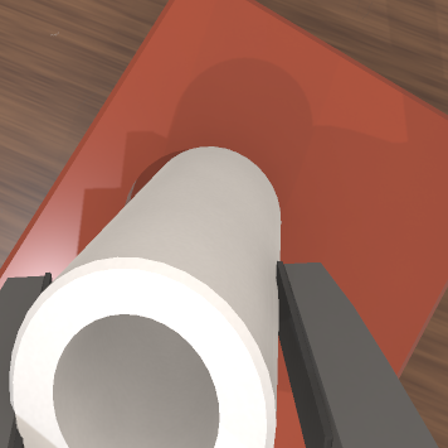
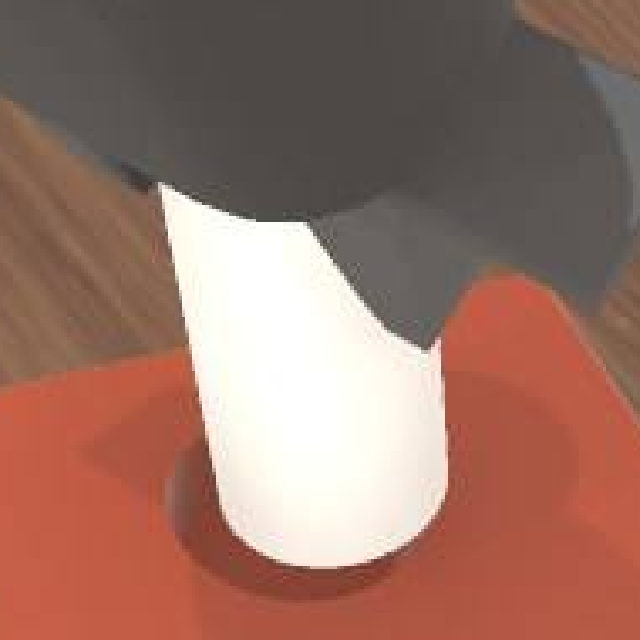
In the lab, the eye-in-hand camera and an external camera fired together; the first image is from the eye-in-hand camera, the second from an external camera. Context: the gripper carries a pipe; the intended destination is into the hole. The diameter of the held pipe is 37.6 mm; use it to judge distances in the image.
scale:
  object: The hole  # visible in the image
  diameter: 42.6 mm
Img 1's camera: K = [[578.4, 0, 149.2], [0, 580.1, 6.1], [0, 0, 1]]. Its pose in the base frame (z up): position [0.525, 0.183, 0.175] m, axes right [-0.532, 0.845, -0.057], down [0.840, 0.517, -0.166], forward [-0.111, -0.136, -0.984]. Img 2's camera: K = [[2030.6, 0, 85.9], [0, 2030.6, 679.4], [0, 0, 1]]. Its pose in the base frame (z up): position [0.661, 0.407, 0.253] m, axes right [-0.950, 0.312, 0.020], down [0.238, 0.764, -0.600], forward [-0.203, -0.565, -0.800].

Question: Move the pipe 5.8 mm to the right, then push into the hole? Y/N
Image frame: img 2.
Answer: No. That move goes the wrong way. Swing the pipe's tail end 12° to the right, pivoting on its tip. Shift the pipe 5.8 mm to the left. Then slide it straight in.
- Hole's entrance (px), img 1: (195, 225)
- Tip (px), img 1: (212, 214)
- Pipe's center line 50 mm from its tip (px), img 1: (180, 289)
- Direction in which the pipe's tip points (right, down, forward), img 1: [0.23, 0.06, 0.97]
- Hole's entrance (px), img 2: (293, 502)
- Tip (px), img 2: (332, 481)
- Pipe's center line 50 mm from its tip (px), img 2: (302, 245)
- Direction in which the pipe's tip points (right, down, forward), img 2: [0.18, 0.61, 0.77]
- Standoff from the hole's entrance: 5.2 mm
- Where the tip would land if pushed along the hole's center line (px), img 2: (328, 502)
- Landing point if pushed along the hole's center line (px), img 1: (211, 211)

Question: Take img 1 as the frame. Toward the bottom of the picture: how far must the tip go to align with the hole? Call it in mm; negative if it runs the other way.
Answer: 3.9

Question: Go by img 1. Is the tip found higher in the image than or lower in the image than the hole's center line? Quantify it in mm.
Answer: Higher, 3.9 mm
